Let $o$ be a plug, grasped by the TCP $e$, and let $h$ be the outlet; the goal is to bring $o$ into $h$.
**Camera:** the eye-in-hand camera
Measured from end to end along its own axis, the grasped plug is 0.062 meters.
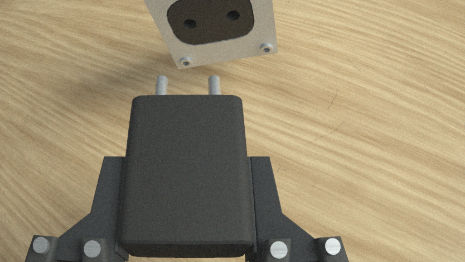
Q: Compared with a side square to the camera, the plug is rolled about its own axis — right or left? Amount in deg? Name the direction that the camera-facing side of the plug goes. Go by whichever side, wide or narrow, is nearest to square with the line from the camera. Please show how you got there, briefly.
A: Across its tip, its midline runs from (156, 78) to (219, 78)
Square to the camera, that would run from (156, 77) to (219, 78)
So it's rolled about 2° left
Final answer: 2° left
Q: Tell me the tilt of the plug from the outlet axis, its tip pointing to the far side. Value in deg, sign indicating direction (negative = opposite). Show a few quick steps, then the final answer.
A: Tip at (187, 78)
50 mm back along its center line: (186, 210)
If it were straight, that would be at (188, 212)
The difference has a component of 2.6 px to the near side
At about 0.9 px/mm, that's 2.6 / 0.9 = 2.9 mm
Its back end leans asin(2.9 / 50) = 3° that way, so its tip points to the far side
Final answer: 3
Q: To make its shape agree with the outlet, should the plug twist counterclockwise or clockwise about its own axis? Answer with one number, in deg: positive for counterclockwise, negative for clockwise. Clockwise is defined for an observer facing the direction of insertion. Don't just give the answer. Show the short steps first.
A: Across its tip, its midline runs from (156, 78) to (219, 78)
Matched to the outlet, that would run from (158, 83) to (218, 72)
So it's rolled about 15° clockwise
Final answer: 15
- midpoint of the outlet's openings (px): (211, 19)
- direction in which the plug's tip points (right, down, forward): [0.00, -0.89, 0.46]
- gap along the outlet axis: 32.7 mm
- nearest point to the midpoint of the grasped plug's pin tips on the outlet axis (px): (215, 78)
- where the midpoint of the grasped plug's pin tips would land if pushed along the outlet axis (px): (187, 19)
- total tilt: 3°
